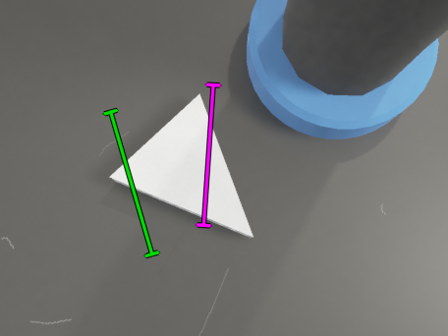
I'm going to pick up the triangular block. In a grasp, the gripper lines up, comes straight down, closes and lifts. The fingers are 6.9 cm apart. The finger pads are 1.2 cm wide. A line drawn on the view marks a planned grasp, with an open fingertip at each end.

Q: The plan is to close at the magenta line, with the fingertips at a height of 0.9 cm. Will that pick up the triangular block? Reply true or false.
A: true
